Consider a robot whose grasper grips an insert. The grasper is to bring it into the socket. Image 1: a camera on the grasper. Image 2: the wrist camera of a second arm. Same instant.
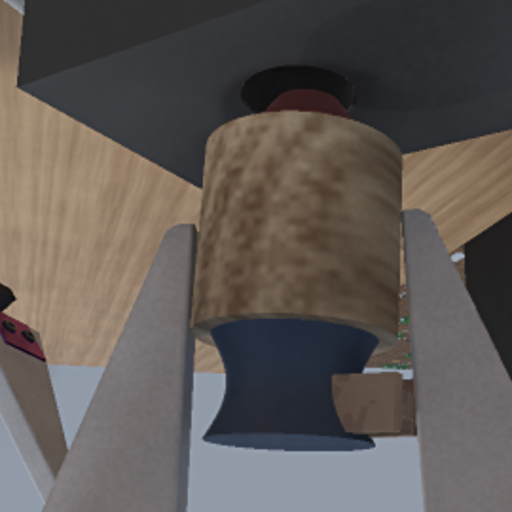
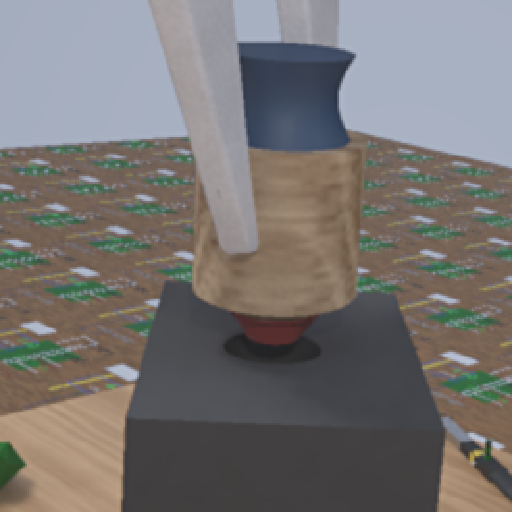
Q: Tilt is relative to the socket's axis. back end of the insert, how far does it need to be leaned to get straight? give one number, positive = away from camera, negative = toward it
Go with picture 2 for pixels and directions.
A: +3°
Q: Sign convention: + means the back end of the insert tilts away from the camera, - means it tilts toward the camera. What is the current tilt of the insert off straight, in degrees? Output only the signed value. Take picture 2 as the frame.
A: -3
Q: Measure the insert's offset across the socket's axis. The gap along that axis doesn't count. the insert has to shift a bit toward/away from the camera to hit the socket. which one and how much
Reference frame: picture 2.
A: toward, 1.7 mm
